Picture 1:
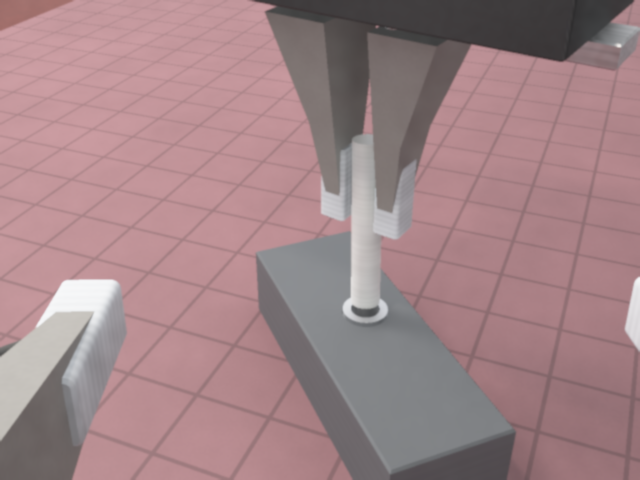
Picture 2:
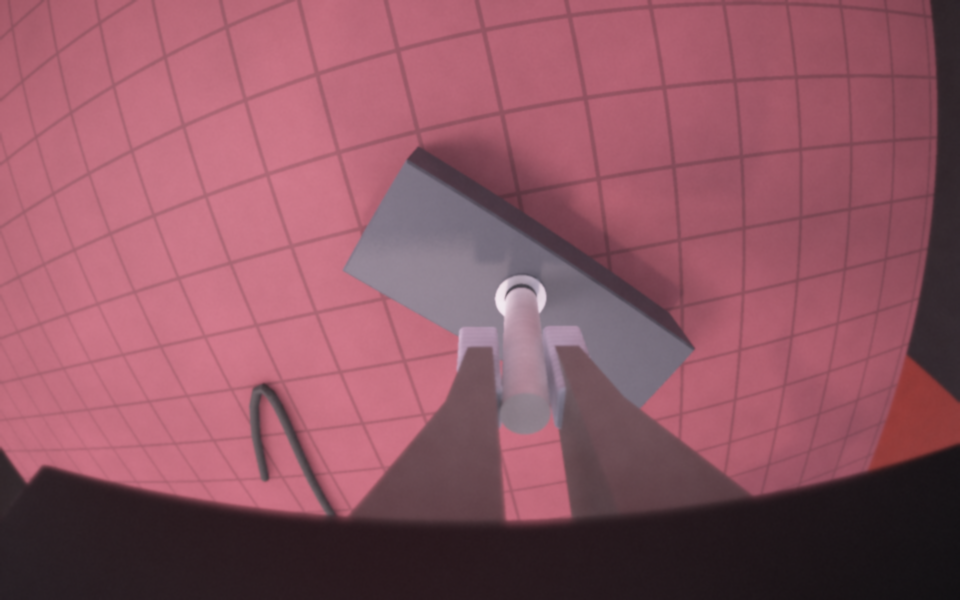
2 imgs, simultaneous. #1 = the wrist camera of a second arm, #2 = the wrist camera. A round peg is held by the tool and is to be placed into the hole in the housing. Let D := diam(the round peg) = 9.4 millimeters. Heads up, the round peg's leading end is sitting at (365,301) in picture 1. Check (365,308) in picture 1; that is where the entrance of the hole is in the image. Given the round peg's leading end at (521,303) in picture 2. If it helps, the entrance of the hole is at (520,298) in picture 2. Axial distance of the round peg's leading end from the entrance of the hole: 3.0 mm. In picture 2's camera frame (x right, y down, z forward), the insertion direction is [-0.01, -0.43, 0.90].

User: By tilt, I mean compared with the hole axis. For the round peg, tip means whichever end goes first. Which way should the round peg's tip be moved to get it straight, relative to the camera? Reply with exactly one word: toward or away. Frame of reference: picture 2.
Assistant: toward
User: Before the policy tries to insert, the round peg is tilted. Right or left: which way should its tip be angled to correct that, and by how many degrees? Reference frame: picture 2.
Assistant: Left, 3 degrees
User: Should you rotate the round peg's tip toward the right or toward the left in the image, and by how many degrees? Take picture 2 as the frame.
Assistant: Toward the left, 3°
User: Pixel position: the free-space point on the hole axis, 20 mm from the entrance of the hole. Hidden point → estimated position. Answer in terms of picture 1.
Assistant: (367,258)
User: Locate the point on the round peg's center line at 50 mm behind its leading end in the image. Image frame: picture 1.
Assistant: (367,158)
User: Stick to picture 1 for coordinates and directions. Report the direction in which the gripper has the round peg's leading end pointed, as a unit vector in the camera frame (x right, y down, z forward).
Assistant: [0.02, 0.89, 0.45]
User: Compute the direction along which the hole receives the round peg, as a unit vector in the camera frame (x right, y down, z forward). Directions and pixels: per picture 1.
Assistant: [0.00, 0.84, 0.54]
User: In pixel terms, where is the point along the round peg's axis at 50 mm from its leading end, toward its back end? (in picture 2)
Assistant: (524,397)
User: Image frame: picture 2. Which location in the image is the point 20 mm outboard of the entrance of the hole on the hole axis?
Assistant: (527,332)
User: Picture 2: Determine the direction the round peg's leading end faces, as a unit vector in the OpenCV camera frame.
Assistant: [0.06, -0.36, 0.93]
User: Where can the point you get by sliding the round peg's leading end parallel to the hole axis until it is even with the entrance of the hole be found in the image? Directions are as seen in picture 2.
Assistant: (520,298)
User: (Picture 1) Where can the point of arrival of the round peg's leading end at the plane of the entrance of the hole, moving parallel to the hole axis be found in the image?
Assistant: (365,308)
